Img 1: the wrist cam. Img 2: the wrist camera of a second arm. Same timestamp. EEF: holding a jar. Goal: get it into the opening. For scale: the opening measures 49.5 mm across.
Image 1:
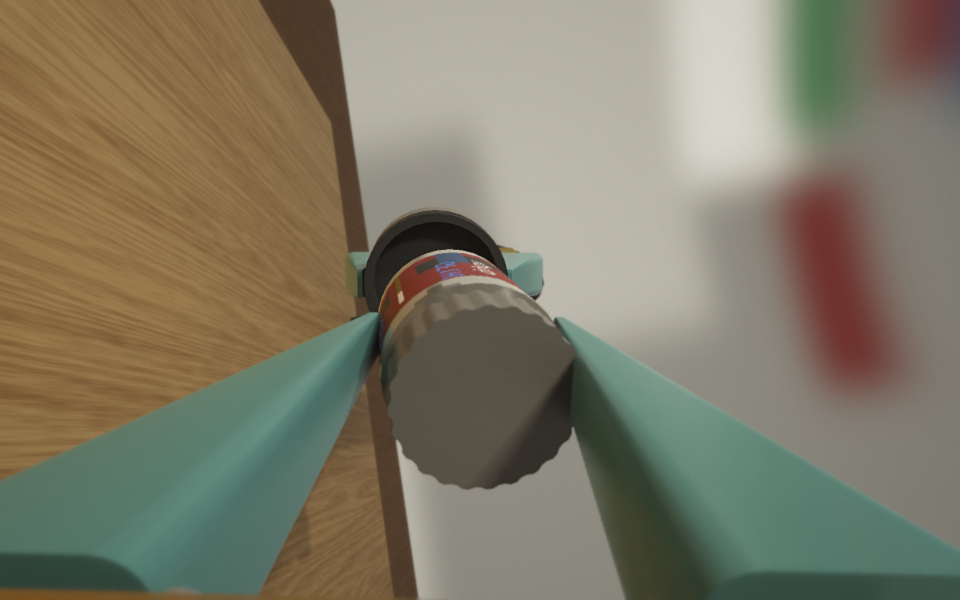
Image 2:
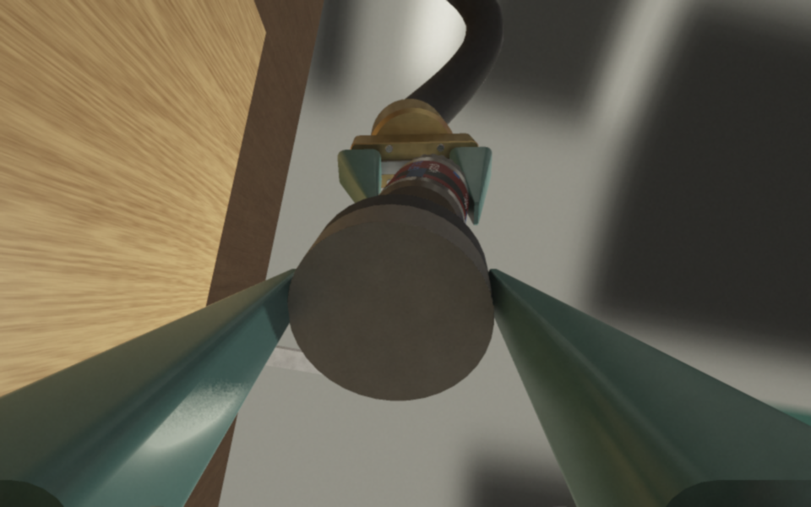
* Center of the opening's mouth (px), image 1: (437, 285)
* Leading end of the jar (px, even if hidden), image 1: (448, 317)
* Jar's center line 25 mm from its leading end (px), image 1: (461, 344)
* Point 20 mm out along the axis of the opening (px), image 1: (439, 298)
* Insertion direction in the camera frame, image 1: [-0.12, -0.26, 0.96]
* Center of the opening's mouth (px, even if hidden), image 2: (398, 279)
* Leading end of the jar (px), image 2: (414, 228)
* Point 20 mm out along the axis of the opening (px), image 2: (404, 253)
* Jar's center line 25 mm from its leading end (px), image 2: (423, 210)
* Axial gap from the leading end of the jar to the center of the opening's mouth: 51.8 mm
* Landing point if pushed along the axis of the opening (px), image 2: (402, 286)
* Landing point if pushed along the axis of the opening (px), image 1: (440, 279)
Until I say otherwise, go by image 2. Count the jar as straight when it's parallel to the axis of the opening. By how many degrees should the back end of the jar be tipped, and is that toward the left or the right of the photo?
4°, toward the left.
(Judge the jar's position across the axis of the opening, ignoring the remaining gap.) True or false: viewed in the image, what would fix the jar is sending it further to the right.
False
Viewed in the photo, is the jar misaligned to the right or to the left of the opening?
Right
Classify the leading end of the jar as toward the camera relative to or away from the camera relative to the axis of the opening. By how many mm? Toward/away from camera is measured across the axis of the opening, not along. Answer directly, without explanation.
Away, 2.1 mm
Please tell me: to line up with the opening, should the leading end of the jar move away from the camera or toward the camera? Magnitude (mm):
Toward, 2.1 mm
